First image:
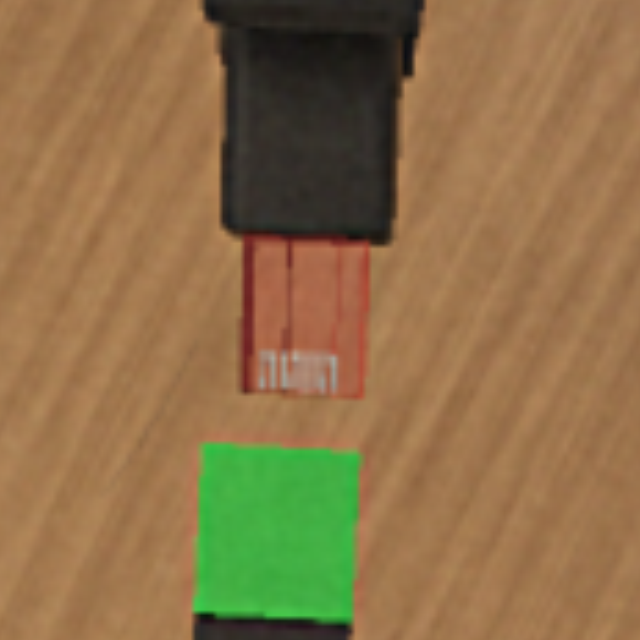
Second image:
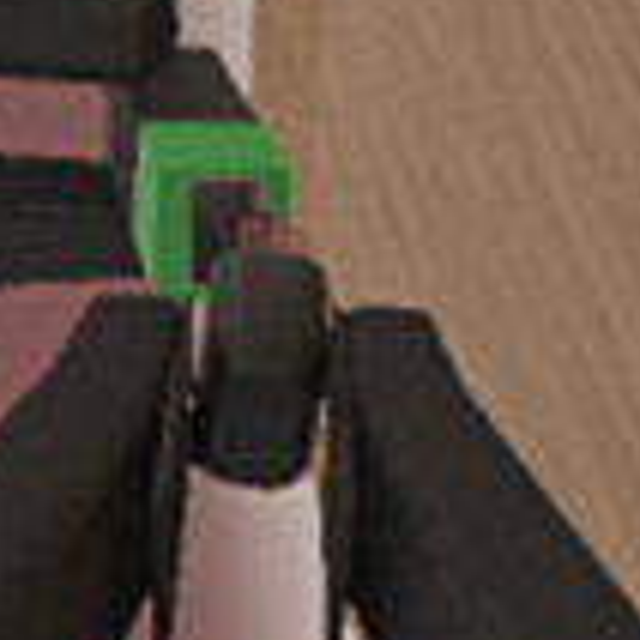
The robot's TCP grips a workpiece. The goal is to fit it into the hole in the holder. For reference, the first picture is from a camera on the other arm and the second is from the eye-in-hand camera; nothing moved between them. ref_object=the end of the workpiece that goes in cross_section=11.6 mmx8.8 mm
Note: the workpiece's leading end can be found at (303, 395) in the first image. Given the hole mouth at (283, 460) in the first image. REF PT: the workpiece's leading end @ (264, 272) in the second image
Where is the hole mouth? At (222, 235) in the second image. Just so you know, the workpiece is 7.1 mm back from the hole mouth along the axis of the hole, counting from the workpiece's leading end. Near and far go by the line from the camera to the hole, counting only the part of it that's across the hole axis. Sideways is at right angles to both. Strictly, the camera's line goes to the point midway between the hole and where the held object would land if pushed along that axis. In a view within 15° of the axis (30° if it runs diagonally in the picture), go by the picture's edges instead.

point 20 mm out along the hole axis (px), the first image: (292, 255)
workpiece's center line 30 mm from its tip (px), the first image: (313, 74)
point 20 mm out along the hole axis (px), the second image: (255, 305)
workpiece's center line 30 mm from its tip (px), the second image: (259, 389)
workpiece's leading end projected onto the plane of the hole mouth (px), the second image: (252, 248)
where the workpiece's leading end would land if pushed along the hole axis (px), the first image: (299, 467)

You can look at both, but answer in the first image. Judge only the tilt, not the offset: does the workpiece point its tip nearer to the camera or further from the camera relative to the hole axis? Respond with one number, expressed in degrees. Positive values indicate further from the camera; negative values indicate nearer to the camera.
11

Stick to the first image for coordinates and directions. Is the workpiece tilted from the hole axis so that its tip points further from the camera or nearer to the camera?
further

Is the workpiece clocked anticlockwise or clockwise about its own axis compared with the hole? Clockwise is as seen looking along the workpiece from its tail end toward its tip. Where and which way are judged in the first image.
clockwise

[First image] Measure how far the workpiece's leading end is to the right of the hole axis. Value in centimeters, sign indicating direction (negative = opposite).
0.17

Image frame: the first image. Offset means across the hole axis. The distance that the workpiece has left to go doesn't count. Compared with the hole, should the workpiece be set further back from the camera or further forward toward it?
Further forward

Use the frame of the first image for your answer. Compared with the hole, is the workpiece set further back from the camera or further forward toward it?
Further back

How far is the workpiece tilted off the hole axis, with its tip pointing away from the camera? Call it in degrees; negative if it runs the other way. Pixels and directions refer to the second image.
5

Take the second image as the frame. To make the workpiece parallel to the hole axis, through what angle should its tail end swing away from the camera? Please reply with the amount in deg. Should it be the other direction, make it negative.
5

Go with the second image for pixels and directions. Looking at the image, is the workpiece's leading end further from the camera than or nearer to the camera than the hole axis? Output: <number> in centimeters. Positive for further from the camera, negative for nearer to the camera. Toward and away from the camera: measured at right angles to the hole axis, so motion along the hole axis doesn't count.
0.28
